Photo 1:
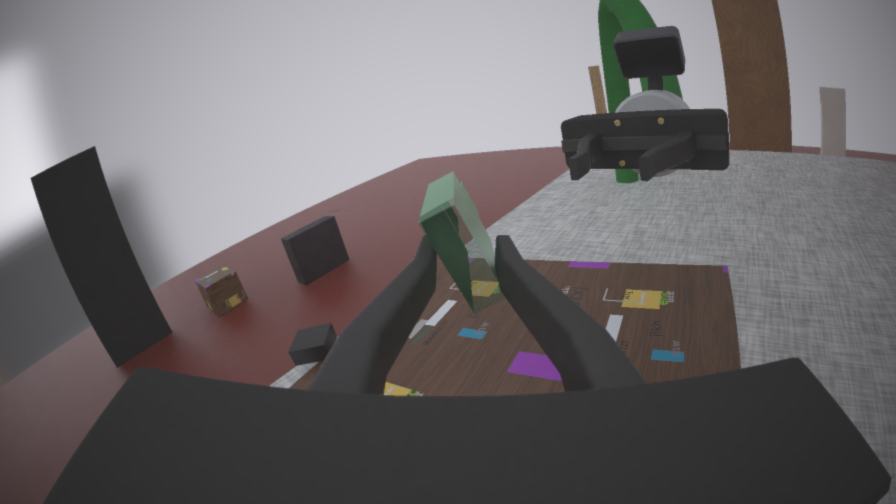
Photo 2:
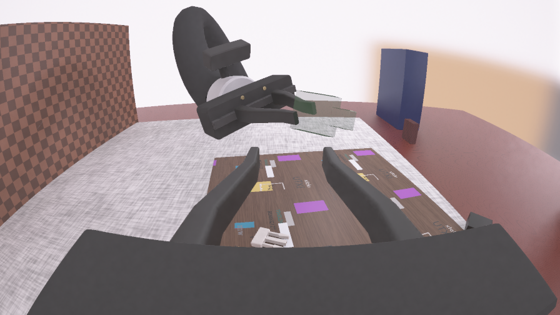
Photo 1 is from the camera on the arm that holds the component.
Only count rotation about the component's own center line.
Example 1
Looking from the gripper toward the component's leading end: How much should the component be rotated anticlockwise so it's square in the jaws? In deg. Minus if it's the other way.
-29
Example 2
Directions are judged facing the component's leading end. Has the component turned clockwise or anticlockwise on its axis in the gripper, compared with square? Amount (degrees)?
Clockwise, 29°
